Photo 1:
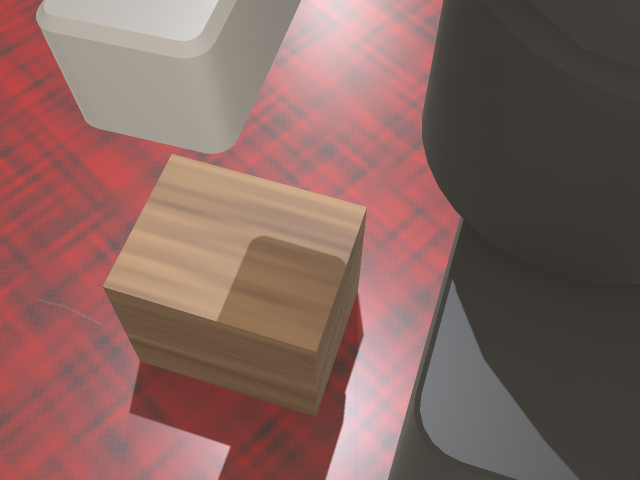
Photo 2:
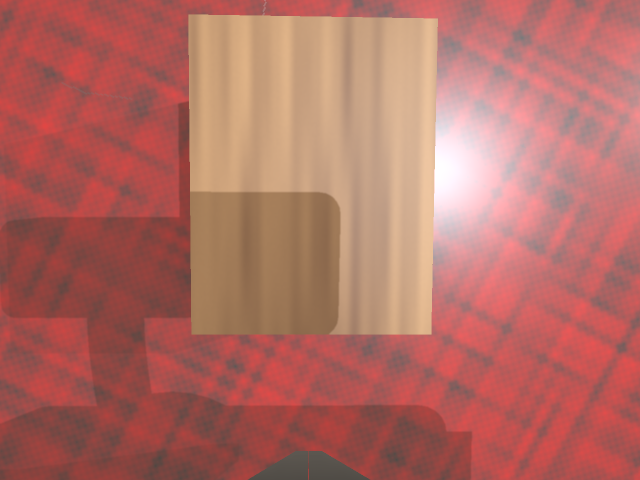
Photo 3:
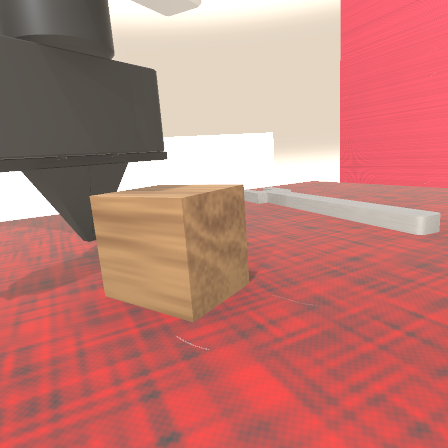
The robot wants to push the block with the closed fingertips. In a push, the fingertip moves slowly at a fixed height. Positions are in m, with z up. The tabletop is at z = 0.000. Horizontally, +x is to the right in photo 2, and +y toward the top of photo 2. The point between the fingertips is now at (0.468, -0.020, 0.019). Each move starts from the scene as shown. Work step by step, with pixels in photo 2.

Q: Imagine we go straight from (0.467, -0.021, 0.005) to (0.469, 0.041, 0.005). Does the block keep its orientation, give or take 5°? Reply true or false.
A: Center of mass: (312, 186)
Path: (303, 434) to (309, 227)
The line of the push goes through the center of mass.
That leaves almost no lever to turn it.
Answer: true

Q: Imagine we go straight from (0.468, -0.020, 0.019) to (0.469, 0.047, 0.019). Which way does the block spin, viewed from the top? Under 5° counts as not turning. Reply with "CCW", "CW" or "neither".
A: Center of mass: (312, 186)
Path: (308, 458) to (310, 202)
The line of the push goes through the center of mass.
That leaves almost no lever to turn it.
Answer: neither

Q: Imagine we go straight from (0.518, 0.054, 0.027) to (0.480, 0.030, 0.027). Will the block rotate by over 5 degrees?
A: Center of mass: (312, 186)
Path: (512, 173) to (354, 274)
Looking along the push, its line passes 0.023 m left of the center of mass.
Pushing on the left turns it clockwise.
Answer: Yes

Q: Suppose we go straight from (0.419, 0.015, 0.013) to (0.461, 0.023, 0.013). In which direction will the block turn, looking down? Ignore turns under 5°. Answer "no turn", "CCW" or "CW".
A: Center of mass: (312, 186)
Path: (126, 322) to (281, 293)
Looking along the push, its line passes 0.026 m right of the center of mass.
Pushing on the right turns it counterclockwise.
Answer: CCW

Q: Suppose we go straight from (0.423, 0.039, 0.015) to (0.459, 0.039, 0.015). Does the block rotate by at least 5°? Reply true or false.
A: Center of mass: (312, 186)
Path: (134, 234) to (272, 235)
Looking along the push, its line passes 0.012 m right of the center of mass.
Pushing on the right turns it counterclockwise.
Answer: true
